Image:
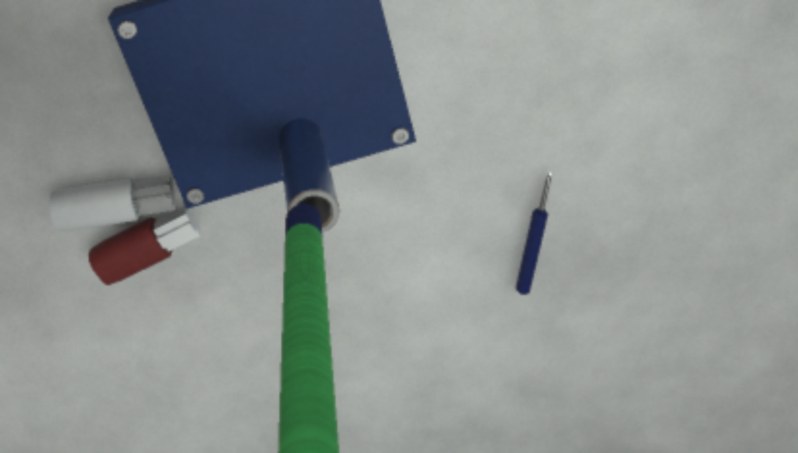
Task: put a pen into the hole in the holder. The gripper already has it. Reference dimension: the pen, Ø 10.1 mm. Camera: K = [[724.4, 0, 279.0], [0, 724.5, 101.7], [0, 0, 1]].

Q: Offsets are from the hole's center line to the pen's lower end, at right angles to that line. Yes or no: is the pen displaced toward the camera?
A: Yes

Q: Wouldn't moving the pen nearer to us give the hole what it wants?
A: No

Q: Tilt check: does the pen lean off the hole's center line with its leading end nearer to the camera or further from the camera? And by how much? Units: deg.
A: further, 7 deg

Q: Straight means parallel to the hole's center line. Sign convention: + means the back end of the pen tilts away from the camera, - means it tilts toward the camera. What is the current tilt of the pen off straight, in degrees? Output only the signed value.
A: -7

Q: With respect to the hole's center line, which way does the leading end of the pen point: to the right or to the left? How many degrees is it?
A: right, 3 deg

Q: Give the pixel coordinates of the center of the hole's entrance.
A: [313, 213]

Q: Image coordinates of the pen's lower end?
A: [303, 218]

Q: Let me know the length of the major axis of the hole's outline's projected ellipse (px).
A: 35 px

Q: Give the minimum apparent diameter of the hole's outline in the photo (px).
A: 30 px

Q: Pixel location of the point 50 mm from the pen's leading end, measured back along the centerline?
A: [305, 317]

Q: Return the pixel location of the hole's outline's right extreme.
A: [331, 210]

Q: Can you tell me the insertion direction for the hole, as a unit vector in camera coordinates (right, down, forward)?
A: [-0.05, -0.39, 0.92]

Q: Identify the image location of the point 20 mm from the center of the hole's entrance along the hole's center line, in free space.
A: [320, 251]

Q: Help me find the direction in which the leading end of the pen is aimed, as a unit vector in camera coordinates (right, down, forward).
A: [0.02, -0.28, 0.96]

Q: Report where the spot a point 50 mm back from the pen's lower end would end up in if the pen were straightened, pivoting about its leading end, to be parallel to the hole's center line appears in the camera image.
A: [321, 341]

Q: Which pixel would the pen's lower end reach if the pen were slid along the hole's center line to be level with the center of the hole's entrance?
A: [299, 192]

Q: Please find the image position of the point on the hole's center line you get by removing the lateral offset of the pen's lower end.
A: [318, 240]
